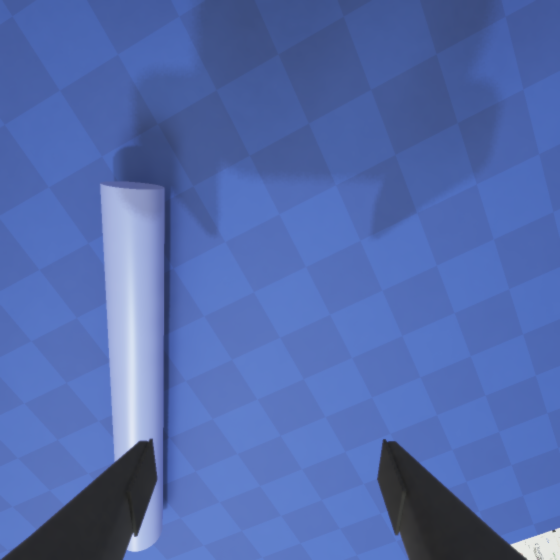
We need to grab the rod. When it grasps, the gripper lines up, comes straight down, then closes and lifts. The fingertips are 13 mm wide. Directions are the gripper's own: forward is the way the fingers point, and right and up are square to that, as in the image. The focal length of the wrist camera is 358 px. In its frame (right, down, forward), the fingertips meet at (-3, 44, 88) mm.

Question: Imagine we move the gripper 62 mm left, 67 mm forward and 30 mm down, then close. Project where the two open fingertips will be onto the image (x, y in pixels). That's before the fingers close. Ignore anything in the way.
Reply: (66, 389) and (191, 390)

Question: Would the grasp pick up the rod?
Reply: Yes

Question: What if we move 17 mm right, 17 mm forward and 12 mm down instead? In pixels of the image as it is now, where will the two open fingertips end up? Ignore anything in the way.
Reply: (232, 443) and (413, 443)

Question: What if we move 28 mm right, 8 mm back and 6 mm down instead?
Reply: (271, 507) and (506, 507)

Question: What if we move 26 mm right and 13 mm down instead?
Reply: (263, 499) and (473, 499)

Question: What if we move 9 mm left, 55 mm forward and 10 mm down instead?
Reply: (177, 367) and (315, 369)

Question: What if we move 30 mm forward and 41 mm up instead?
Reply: (174, 262) and (366, 265)

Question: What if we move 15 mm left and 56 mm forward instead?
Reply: (162, 343) and (302, 344)
